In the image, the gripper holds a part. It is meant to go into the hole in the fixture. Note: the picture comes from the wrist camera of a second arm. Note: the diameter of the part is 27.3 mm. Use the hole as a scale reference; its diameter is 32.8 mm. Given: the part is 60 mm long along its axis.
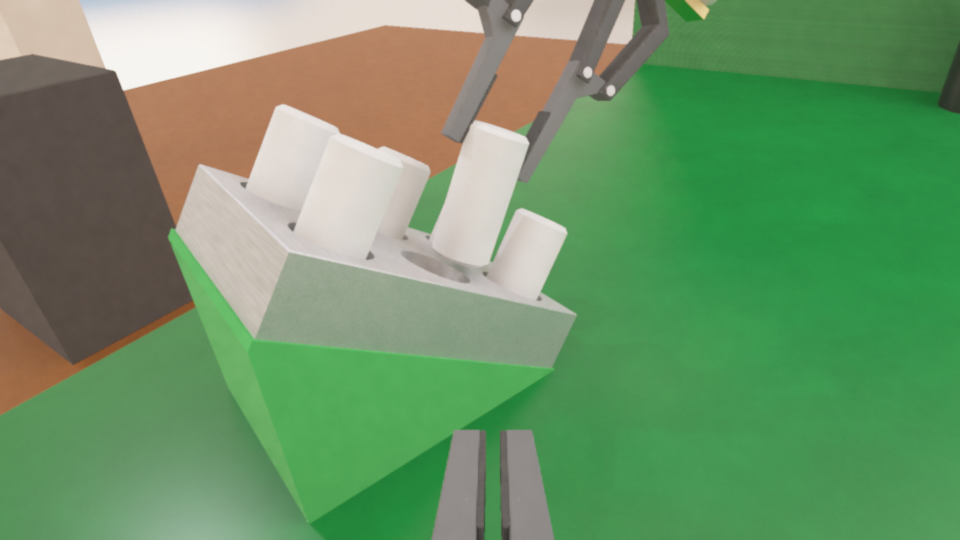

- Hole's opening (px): (435, 266)
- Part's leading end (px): (459, 257)
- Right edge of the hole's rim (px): (470, 281)
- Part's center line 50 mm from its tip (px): (493, 152)
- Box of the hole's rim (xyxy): [400, 250, 470, 283]
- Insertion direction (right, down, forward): [-0.41, 0.90, 0.15]
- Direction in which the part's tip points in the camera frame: [-0.31, 0.91, 0.28]
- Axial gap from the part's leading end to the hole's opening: 5.3 mm
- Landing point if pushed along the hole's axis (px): (454, 267)
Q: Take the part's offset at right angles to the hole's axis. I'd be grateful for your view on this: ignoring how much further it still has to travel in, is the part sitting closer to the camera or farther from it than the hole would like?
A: farther
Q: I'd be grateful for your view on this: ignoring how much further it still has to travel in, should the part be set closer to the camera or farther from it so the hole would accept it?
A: closer
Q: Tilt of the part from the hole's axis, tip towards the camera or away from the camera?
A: Away
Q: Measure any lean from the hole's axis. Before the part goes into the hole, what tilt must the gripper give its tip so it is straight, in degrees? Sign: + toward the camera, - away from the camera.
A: +7°
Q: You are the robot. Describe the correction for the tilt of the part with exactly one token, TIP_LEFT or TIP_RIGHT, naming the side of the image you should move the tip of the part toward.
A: TIP_LEFT
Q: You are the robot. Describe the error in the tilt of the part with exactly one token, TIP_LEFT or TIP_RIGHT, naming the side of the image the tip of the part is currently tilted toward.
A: TIP_RIGHT
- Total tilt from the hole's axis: 9°
